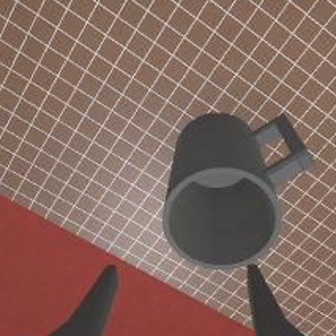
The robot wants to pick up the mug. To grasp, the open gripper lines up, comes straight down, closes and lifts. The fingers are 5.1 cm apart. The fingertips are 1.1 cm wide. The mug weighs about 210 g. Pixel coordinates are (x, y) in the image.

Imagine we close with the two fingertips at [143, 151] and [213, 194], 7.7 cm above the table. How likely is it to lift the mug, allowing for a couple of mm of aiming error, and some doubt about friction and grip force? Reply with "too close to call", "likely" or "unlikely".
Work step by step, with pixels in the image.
Way in: clear.
The fingers overlap it by 2.6 cm from their tips.
Width at the pads: 0.3 cm
Once gripped, the pads press on it head-on.
Weight: about 210 g
Center of mass: [226, 172], 3.5 cm horizontally from the middle of where it's gripped
The pads can hold that.
Answer: likely
